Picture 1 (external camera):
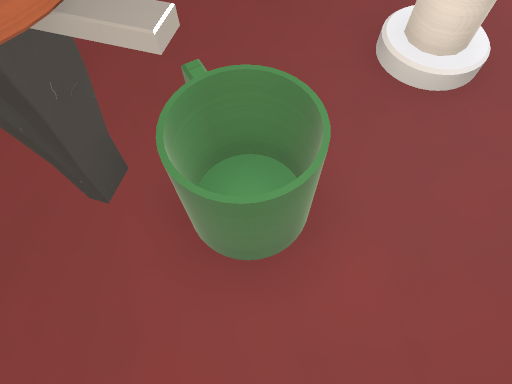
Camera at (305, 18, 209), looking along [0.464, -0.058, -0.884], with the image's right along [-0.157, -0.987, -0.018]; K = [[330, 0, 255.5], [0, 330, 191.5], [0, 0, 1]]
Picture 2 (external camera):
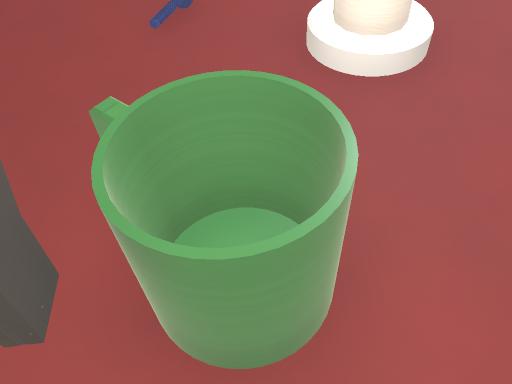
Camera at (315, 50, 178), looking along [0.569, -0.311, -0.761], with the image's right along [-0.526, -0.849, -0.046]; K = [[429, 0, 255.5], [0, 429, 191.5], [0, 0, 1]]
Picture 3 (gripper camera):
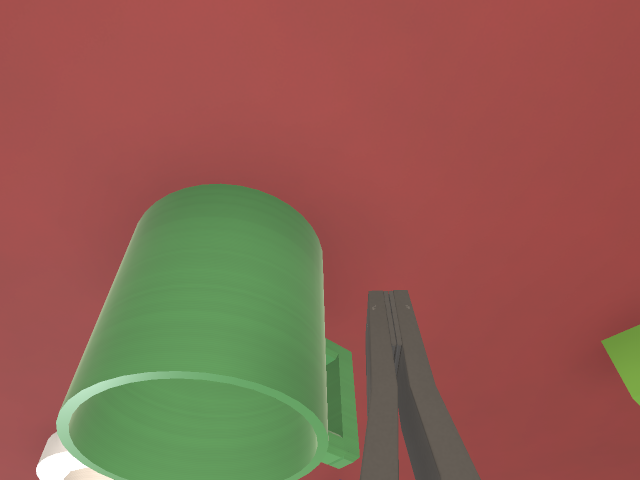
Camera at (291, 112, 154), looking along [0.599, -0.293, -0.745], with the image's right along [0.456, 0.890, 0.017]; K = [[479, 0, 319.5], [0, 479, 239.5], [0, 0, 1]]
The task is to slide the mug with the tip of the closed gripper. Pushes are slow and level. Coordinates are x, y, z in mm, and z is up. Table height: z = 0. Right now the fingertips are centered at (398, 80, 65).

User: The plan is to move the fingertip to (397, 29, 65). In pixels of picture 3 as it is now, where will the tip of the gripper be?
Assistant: (236, 362)

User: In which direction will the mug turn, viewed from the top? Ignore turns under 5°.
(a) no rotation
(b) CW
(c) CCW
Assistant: c
